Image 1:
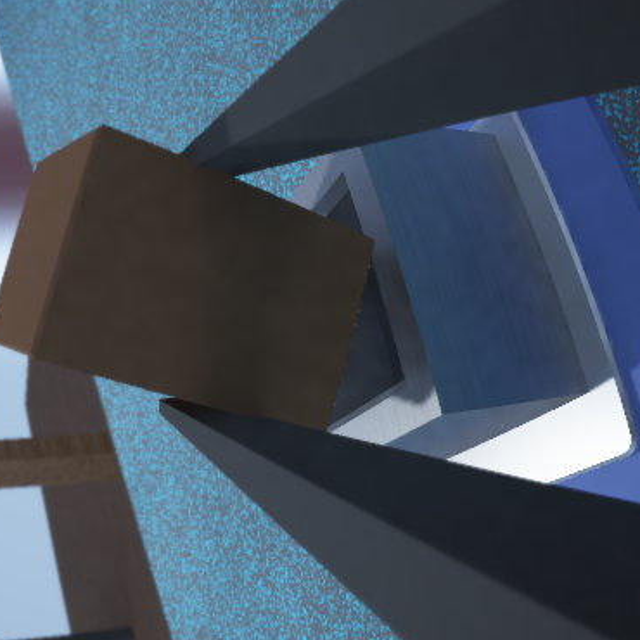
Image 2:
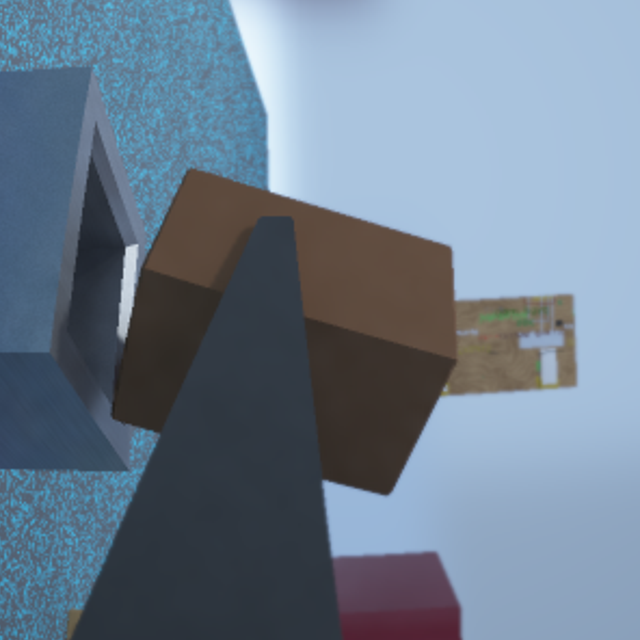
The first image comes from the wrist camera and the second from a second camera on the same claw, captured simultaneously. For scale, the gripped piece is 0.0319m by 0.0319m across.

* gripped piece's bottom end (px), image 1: (296, 332)
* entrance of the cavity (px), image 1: (321, 320)
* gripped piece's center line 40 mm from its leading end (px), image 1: (86, 261)
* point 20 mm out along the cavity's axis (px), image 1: (222, 325)
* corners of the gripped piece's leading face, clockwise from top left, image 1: (271, 250), (374, 244), (326, 433), (229, 405)
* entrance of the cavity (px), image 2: (108, 280)
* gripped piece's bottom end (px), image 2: (148, 289)
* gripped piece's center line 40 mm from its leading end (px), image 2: (375, 356)
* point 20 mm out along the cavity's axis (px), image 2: (220, 277)
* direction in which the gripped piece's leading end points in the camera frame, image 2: [-0.95, -0.29, -0.09]
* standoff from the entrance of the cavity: 8 mm
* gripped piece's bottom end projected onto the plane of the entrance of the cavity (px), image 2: (101, 290)
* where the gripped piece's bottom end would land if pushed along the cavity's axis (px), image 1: (336, 330)

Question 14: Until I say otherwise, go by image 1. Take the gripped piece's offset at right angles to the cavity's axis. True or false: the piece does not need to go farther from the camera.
False

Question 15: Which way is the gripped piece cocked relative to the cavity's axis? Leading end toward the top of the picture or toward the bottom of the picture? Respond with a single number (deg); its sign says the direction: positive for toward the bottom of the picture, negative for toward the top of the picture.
18

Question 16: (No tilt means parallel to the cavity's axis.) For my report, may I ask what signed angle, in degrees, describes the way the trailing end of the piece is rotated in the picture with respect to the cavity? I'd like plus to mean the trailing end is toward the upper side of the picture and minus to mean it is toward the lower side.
+18°

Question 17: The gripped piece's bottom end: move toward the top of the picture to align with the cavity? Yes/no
yes

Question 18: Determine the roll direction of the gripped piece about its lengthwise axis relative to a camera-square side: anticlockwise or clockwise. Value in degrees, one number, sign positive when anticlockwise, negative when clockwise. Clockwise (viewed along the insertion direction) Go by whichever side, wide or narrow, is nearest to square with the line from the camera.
7

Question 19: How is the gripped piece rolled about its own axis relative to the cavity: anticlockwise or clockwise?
clockwise

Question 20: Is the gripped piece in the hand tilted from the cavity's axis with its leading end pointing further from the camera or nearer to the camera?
further

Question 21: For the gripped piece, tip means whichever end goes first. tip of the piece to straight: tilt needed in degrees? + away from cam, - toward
-8°

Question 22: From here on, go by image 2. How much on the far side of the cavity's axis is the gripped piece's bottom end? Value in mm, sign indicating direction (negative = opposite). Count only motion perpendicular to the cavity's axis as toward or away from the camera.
-5

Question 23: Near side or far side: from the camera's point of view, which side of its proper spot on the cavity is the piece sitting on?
Near side
